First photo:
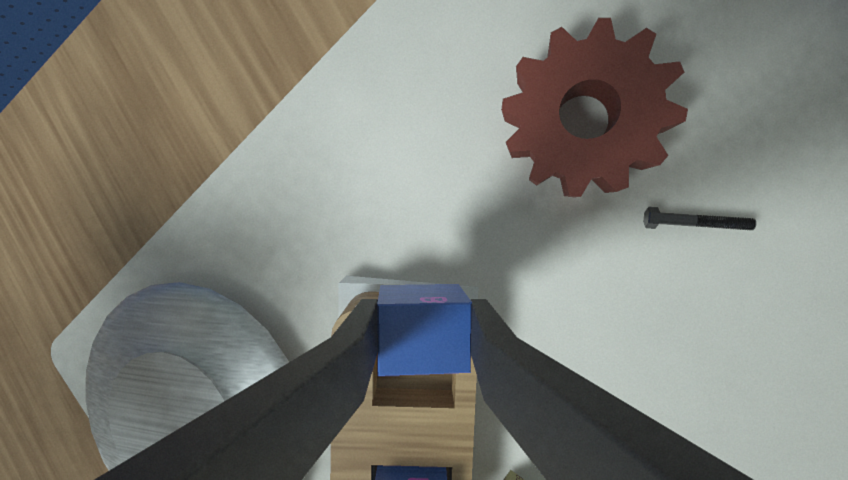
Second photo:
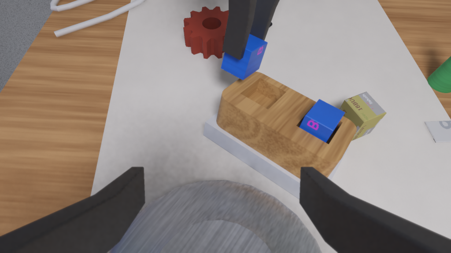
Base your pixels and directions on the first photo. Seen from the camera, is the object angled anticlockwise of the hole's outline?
Yes
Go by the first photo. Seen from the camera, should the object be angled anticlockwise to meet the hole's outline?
No
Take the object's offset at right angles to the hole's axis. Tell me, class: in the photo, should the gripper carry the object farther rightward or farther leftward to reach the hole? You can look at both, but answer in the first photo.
It should carry it farther leftward.
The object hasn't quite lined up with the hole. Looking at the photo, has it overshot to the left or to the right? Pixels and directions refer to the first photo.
It has overshot to the right.
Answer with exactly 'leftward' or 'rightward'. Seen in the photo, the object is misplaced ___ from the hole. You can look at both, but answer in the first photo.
rightward
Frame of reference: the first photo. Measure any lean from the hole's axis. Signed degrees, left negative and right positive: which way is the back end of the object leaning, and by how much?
+4°
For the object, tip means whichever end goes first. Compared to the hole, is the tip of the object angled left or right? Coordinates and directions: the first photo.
Left.
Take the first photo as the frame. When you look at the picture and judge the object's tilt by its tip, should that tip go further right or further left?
The tip should go further right.
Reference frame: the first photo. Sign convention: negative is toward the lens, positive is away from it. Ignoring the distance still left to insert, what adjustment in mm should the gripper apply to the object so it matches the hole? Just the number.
22
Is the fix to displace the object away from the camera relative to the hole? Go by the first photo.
Yes
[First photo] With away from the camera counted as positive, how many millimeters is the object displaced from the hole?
-22 mm
